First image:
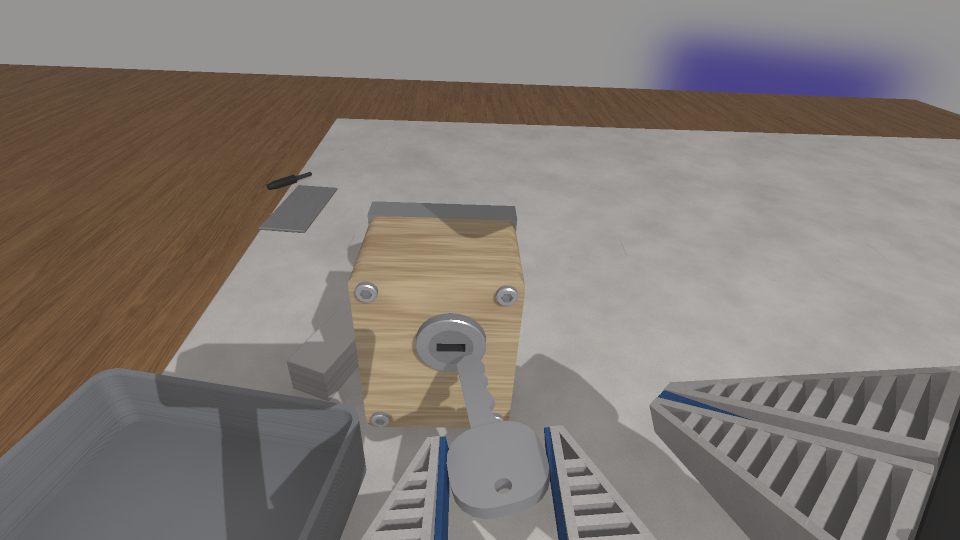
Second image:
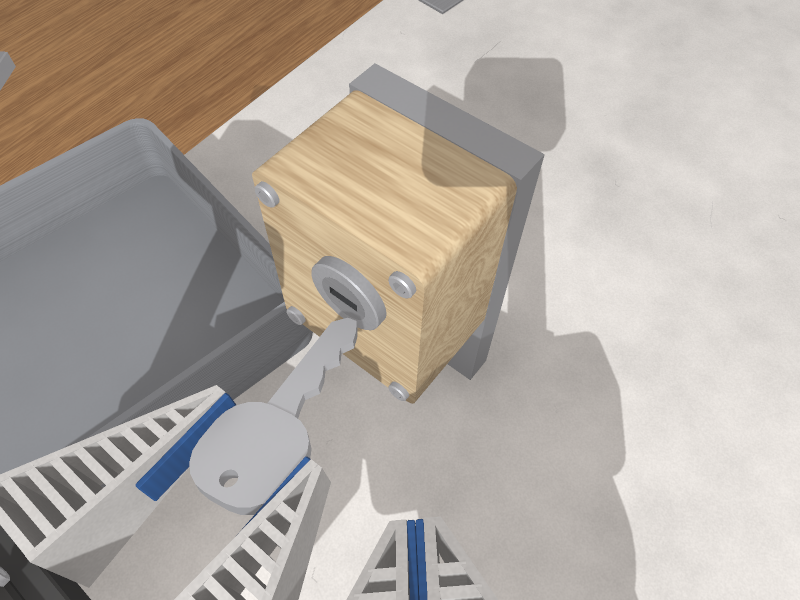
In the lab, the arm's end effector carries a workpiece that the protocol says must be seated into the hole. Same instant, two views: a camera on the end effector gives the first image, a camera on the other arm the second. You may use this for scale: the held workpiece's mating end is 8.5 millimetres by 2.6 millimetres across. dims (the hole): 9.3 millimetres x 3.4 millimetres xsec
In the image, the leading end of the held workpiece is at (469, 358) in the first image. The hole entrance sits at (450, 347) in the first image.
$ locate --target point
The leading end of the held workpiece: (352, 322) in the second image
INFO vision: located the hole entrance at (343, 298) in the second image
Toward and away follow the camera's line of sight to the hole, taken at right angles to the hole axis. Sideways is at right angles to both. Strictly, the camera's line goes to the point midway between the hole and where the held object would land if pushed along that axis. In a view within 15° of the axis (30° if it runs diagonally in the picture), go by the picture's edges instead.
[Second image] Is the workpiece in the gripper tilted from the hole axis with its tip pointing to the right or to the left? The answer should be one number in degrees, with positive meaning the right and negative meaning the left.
-5
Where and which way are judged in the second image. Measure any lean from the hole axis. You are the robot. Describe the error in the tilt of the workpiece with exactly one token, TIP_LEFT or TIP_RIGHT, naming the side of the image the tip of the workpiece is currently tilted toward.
TIP_LEFT
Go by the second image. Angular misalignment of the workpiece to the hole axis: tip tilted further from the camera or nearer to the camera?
Further
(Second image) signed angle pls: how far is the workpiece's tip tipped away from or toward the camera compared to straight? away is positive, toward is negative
+10°
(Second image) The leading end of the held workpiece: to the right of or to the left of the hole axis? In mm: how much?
6 mm right
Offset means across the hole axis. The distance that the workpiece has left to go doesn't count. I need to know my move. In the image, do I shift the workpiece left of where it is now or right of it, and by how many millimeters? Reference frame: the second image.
Left of it, 6 mm
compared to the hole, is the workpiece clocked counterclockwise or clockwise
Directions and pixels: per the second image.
counterclockwise
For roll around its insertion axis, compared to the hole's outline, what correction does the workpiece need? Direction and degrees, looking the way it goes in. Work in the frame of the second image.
Clockwise 10°
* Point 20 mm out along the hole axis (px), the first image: (448, 396)
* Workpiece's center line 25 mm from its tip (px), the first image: (483, 415)
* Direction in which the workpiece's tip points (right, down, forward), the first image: [-0.18, -0.45, 0.87]
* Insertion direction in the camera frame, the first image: [-0.02, -0.56, 0.83]
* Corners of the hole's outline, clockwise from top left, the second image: (329, 285), (356, 305), (357, 312), (330, 292)
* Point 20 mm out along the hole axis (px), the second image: (289, 353)
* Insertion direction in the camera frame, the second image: [0.62, -0.66, 0.42]
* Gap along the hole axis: 3 mm
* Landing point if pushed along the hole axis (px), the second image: (361, 314)
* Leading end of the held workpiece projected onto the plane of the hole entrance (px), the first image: (469, 351)
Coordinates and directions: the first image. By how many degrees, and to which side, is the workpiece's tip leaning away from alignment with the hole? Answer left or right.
9 degrees, left
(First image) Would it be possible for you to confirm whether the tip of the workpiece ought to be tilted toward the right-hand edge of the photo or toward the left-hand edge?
It ought to be tilted toward the right-hand edge.
